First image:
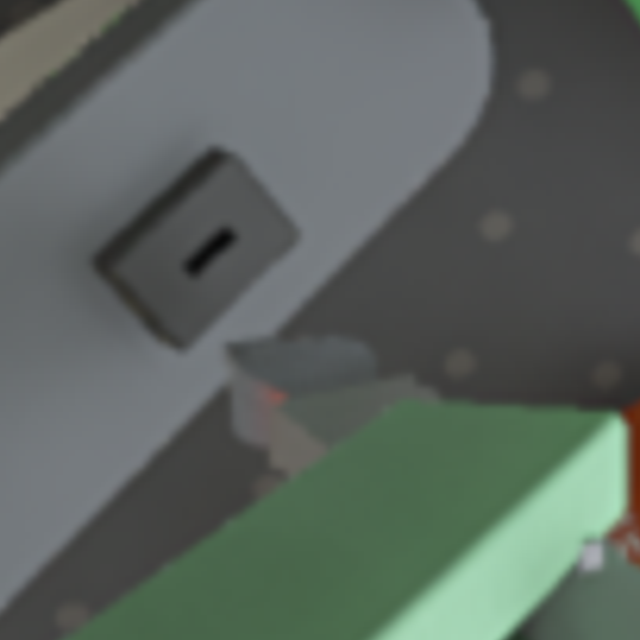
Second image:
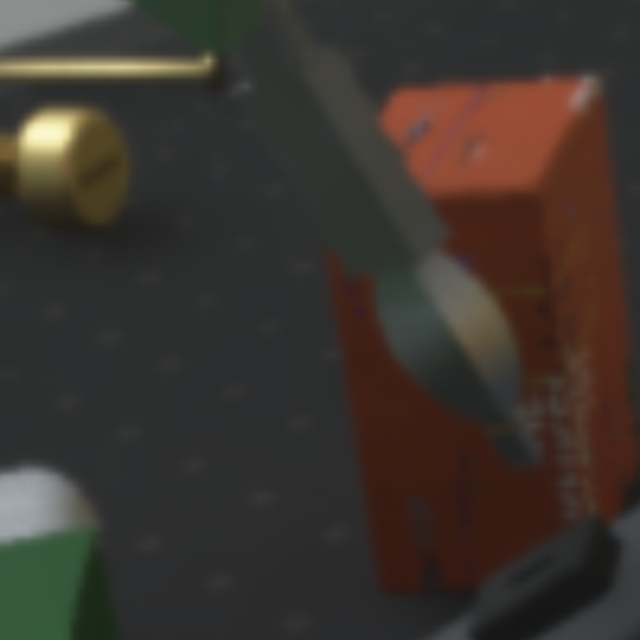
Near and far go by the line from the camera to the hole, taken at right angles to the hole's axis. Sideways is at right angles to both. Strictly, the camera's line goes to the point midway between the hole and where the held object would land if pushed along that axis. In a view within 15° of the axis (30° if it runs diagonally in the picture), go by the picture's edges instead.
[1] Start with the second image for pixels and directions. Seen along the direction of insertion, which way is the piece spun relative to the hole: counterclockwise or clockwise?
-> It's spun clockwise.

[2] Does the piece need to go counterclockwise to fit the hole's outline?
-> Yes

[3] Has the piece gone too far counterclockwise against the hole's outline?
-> No

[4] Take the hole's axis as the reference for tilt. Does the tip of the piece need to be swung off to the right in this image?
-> Yes.

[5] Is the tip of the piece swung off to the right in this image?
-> No.

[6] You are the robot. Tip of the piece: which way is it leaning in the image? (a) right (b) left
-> b

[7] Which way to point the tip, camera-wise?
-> Toward the camera.

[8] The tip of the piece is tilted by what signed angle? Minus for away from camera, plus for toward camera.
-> -5°

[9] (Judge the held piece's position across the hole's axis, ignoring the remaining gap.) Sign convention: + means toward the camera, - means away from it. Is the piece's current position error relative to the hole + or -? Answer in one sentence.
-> The error is -.

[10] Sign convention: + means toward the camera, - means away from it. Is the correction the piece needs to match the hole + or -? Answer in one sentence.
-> The correction is +.

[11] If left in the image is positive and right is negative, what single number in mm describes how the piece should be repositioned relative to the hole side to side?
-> +5.0 mm

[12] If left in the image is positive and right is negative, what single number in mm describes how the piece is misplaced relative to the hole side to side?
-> -5.0 mm

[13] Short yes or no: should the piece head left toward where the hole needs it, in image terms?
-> Yes
